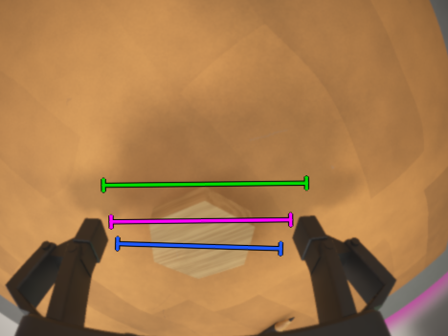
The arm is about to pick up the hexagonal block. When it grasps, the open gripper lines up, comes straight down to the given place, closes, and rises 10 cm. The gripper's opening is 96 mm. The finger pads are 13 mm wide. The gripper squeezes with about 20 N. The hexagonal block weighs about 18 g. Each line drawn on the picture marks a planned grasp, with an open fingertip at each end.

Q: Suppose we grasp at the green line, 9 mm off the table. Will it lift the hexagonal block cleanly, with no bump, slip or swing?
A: No
